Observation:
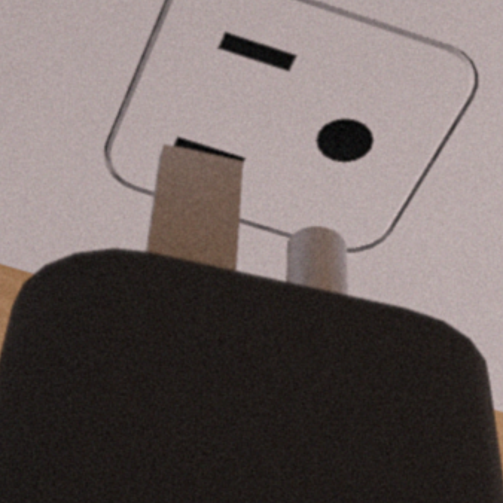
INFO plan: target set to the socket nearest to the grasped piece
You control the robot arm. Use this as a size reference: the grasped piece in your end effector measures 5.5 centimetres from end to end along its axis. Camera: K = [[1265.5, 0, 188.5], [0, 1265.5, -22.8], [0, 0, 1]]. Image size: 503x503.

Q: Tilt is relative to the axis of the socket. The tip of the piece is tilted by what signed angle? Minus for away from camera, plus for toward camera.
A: +2°

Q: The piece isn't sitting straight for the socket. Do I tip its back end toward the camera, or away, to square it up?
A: Toward

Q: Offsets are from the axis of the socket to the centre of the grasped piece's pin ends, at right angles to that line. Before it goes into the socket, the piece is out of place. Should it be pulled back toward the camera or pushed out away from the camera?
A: Pushed out

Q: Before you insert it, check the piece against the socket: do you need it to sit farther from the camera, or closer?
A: Farther

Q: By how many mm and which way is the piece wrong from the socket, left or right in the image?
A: 3 mm left

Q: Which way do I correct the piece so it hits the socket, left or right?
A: right

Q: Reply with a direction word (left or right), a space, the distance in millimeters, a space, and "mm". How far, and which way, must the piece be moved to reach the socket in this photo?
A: right 3 mm

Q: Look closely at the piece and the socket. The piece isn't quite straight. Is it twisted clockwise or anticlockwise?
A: anticlockwise
